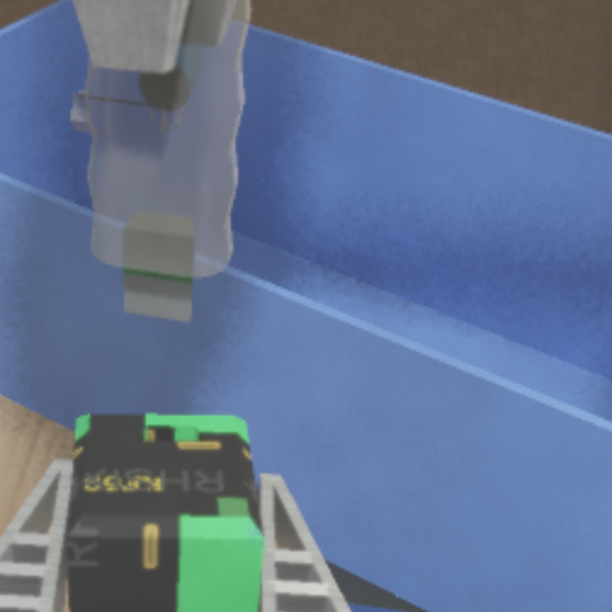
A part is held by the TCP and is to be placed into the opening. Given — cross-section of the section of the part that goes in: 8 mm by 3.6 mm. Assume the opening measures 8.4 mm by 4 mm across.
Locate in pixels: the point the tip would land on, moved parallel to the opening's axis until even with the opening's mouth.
(156, 446)

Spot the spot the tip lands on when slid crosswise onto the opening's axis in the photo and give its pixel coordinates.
(177, 297)

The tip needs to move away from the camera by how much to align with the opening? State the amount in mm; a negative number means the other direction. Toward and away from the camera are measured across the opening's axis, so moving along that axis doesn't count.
3.4

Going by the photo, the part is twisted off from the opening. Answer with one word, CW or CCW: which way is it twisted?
CW

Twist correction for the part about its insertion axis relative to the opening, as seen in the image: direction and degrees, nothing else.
counterclockwise 13°

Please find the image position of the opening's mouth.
(171, 433)

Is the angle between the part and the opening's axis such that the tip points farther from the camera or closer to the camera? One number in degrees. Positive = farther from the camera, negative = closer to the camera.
14

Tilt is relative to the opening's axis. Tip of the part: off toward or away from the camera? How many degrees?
Away, 14°

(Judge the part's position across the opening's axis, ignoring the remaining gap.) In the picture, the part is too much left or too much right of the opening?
Too much left

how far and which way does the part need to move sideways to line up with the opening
1.9 mm right

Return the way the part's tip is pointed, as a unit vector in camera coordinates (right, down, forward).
[-0.01, 0.64, 0.76]

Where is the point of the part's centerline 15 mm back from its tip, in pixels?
(162, 195)

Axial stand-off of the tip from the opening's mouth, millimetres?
18.7 mm

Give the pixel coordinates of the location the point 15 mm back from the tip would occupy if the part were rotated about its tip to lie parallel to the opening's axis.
(164, 180)
